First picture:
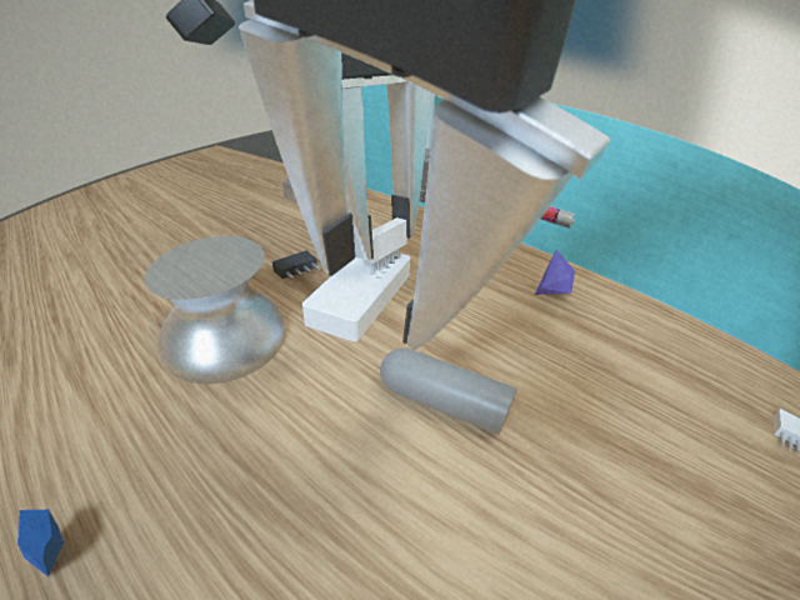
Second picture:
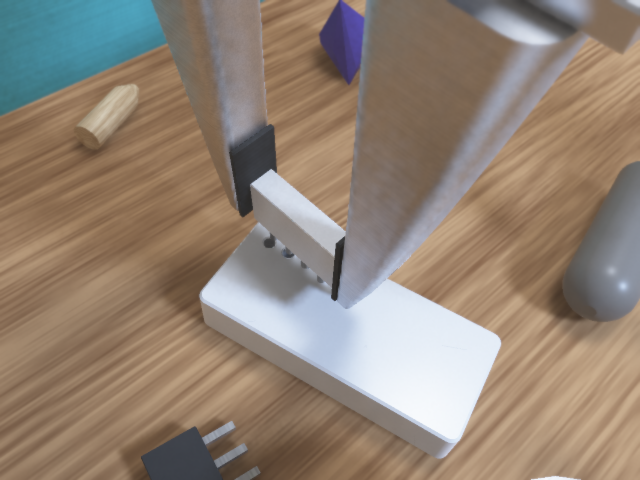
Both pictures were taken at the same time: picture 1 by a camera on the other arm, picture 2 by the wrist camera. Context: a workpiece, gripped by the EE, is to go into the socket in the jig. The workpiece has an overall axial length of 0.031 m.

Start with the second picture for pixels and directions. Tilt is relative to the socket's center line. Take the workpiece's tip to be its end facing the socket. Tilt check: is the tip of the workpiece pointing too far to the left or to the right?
right
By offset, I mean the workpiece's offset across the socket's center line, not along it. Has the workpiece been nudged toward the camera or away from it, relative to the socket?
Toward it
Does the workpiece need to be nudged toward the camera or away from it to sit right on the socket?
Away from it
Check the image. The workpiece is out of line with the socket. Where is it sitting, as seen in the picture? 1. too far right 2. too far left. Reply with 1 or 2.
2
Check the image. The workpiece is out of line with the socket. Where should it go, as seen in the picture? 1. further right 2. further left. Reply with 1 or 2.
1
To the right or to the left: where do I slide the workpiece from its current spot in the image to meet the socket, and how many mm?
To the right, 0.8 mm
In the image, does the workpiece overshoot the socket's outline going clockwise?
Yes.
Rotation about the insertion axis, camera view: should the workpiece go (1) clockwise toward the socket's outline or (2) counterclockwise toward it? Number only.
2
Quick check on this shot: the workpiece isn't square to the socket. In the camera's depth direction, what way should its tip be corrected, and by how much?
Toward the camera, 4.0°
